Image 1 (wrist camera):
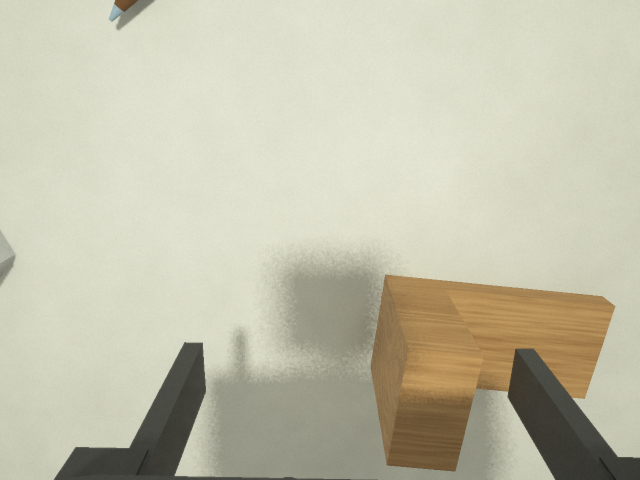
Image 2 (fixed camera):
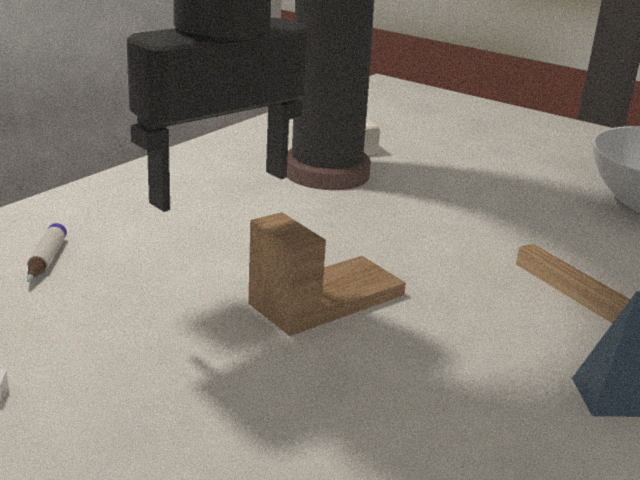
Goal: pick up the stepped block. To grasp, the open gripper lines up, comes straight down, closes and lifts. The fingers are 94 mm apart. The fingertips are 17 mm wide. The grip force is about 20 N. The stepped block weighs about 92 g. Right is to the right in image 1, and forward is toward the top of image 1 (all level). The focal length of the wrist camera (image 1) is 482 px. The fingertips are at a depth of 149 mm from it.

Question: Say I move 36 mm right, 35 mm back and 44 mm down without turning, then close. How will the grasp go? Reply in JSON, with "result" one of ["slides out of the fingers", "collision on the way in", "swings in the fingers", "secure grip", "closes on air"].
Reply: {"result": "secure grip"}
